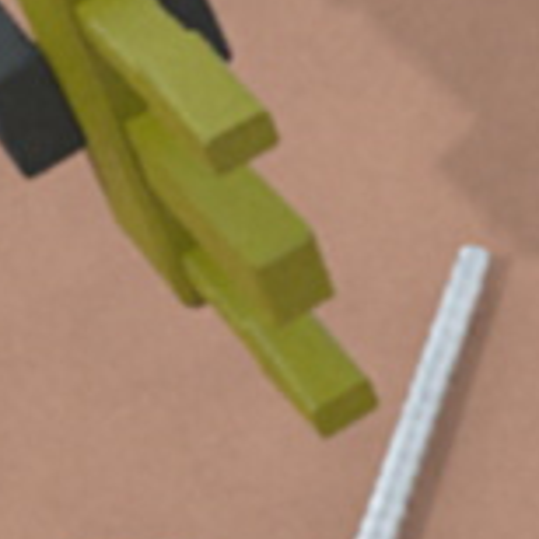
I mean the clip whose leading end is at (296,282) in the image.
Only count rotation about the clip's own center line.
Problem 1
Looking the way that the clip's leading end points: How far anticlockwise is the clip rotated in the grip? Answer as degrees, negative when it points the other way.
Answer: +3

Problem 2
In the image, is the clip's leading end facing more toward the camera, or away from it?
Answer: toward

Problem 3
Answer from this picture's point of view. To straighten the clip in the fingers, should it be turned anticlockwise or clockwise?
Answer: anticlockwise
